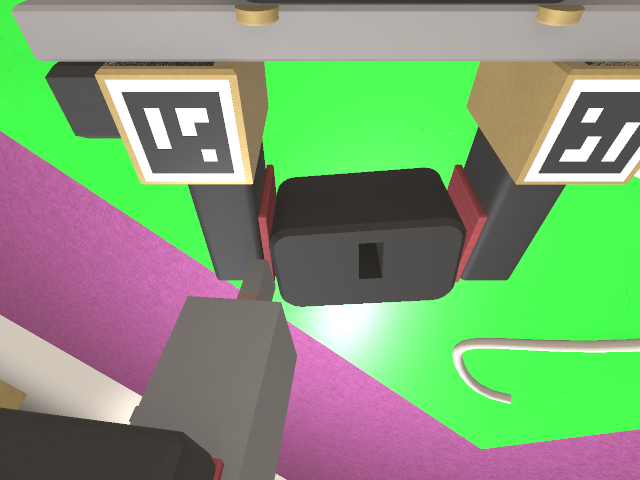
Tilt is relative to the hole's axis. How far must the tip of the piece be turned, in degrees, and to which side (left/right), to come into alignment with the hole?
8 degrees, left
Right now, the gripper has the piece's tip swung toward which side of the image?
Right
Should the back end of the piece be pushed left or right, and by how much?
Right, 8°
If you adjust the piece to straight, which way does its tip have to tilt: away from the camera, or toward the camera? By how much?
Away from the camera, 7 degrees
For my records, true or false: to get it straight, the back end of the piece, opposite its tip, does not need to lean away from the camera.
True
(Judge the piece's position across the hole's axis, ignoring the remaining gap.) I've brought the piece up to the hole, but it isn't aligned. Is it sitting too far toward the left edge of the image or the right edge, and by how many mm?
The left edge, 21.4 mm
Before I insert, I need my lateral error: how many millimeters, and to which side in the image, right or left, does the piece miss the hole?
21.4 mm, left
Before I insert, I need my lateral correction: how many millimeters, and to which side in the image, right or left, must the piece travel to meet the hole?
21.4 mm, right
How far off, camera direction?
2.5 mm too far from the camera.
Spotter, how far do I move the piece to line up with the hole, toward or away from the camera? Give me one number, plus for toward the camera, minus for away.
+2.5 mm
